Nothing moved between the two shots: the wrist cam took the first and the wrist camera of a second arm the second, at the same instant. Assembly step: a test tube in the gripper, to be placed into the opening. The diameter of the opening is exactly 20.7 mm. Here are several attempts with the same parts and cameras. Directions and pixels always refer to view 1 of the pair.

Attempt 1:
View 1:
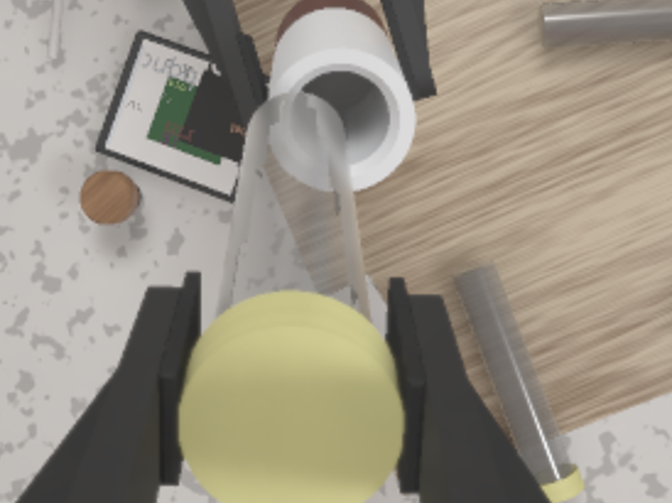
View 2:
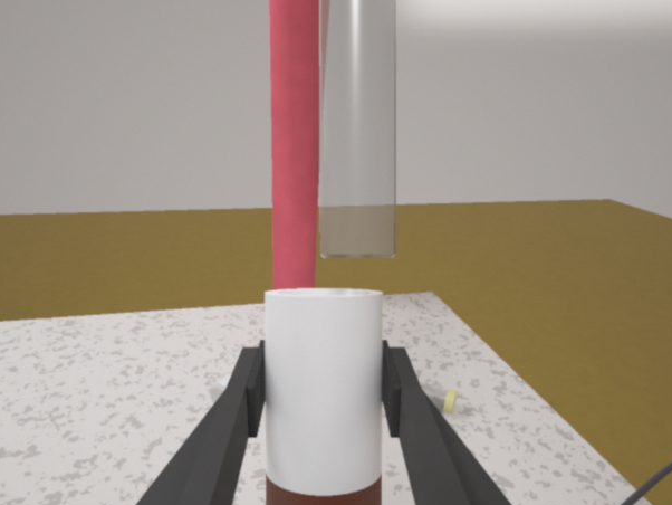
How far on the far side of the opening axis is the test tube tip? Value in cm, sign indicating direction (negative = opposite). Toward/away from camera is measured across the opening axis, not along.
0.05
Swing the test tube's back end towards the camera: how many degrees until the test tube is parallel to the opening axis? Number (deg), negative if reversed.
0
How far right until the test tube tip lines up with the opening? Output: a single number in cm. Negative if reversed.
0.90

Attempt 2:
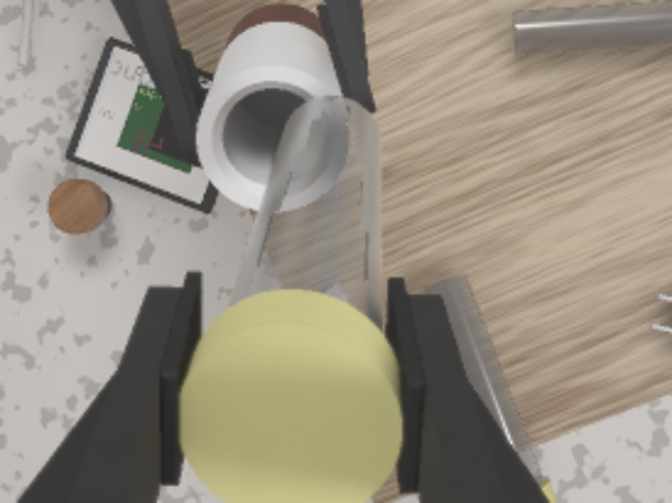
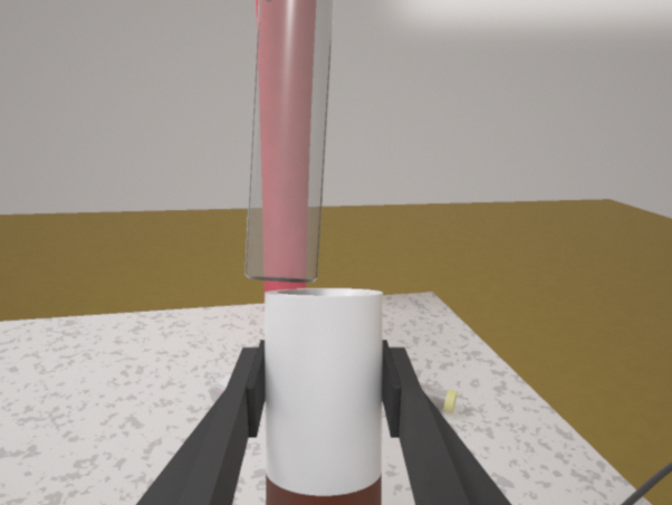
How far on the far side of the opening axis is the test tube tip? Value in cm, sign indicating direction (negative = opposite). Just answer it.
-0.08
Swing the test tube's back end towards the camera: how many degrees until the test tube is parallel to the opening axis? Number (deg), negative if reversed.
0
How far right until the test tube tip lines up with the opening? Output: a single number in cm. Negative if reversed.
-1.17

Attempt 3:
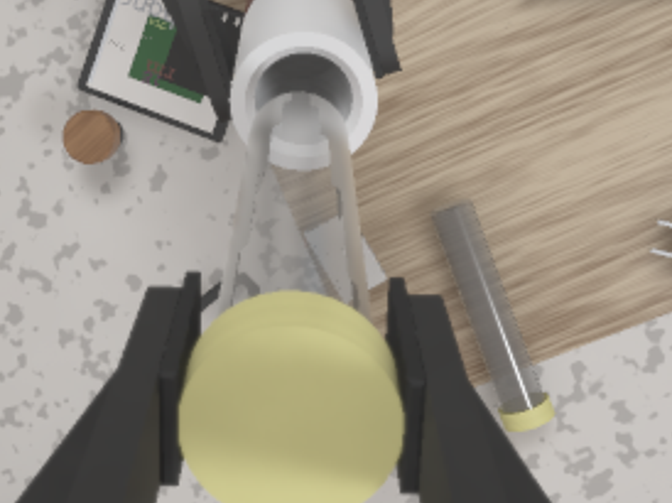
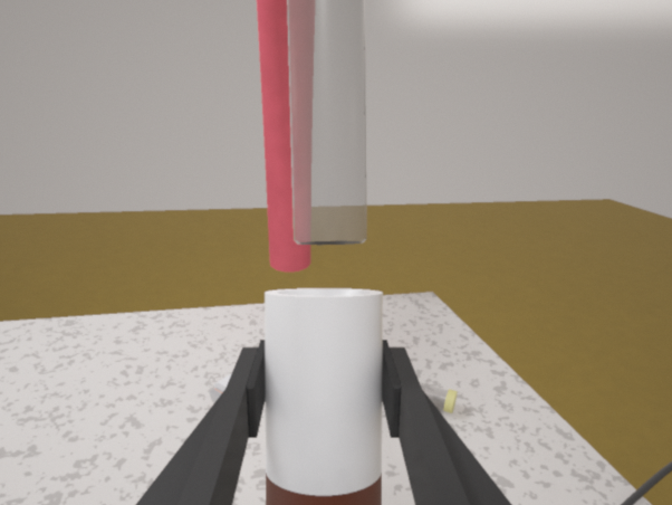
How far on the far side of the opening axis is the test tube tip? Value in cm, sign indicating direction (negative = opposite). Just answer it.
0.27
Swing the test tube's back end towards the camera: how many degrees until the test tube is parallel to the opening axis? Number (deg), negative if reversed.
-5
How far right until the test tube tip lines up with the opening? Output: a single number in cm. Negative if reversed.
0.10
